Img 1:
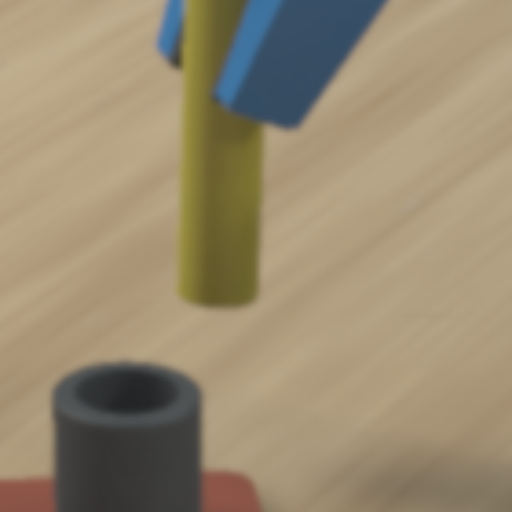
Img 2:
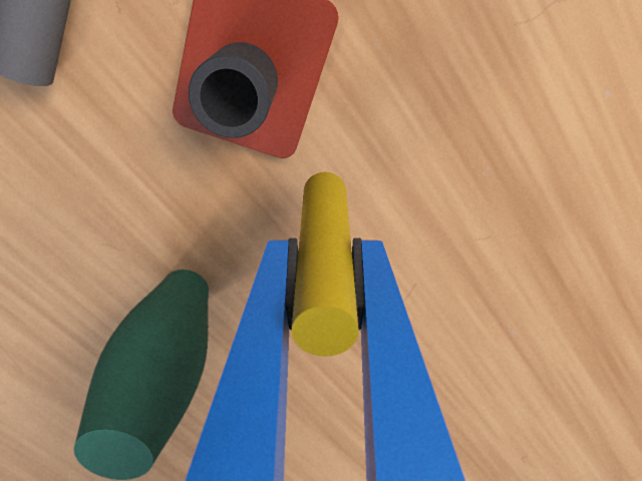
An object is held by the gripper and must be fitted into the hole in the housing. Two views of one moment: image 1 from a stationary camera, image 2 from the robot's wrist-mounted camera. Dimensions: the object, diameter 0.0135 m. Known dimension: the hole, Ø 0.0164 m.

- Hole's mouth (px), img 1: (127,391)
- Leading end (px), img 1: (217,293)
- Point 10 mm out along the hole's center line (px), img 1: (126,333)
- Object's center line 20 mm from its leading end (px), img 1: (221,180)
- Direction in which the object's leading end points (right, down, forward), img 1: [-0.12, 0.87, 0.48]
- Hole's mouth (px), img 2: (229,98)
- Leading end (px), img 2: (325,191)
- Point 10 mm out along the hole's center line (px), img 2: (222,107)
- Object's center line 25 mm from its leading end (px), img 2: (325,232)
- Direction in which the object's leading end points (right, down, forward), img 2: [0.00, -0.53, 0.85]
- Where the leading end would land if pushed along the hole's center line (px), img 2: (325,191)
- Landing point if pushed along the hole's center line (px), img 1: (217,295)

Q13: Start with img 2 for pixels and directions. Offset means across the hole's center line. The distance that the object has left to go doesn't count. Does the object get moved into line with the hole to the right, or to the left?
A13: left

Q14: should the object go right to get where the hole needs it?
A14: no

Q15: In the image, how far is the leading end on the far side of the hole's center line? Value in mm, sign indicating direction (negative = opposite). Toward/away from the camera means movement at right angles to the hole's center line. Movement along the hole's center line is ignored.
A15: 19.9

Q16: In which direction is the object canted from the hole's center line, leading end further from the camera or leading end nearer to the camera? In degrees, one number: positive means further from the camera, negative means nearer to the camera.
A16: -2.0

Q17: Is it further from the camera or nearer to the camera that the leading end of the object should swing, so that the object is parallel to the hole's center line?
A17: Further

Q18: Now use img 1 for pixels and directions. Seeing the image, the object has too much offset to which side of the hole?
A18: The right

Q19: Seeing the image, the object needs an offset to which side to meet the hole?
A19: The left
